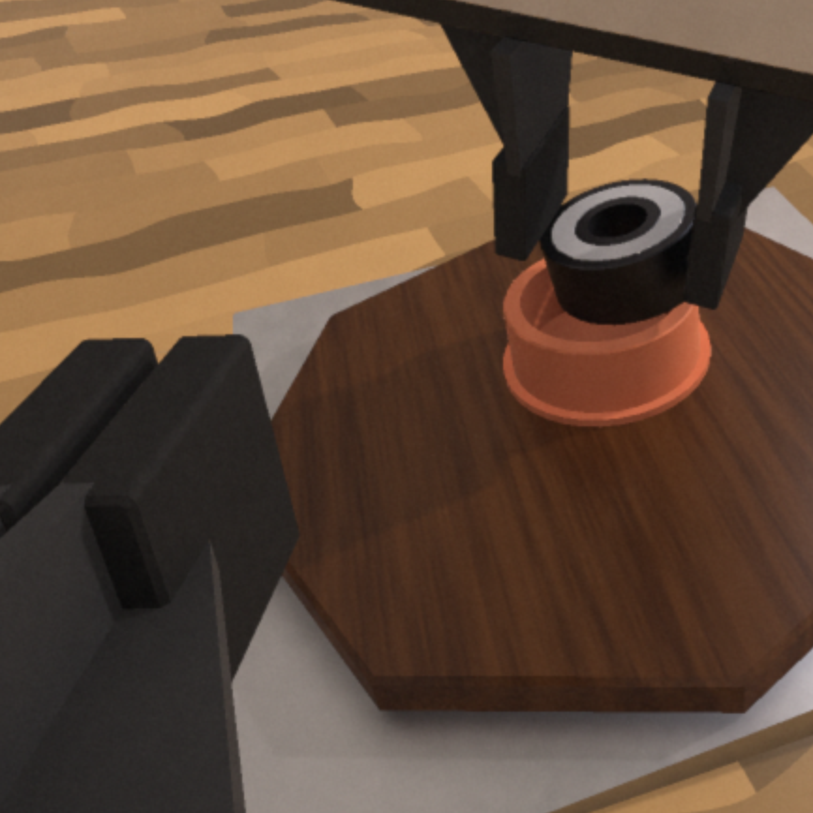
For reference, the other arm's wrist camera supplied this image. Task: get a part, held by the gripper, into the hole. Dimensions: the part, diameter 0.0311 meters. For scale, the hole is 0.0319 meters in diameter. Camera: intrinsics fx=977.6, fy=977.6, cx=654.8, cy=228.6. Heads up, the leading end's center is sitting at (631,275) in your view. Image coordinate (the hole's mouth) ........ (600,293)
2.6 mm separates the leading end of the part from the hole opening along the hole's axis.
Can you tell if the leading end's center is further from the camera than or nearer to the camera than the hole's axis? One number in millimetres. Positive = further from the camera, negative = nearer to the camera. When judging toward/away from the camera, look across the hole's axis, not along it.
1.2
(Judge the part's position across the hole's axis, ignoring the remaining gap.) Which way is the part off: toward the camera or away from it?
Away from the camera, 1.2 mm.
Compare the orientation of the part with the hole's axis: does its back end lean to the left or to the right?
Left
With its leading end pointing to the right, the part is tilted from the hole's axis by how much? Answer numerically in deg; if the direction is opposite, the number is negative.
8
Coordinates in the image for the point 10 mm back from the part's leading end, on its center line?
(620,234)
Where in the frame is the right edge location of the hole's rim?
(679,284)
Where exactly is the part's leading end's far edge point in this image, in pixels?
(626,234)
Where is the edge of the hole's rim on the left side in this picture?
(520,301)
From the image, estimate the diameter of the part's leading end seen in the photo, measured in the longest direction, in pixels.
156
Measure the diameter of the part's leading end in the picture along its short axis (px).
87
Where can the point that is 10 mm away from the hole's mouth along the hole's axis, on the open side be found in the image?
(595,250)
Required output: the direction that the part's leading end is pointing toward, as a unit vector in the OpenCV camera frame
[0.20, 0.83, 0.53]
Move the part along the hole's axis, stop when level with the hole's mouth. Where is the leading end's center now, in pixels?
(632,286)
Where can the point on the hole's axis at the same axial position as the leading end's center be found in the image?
(598,282)
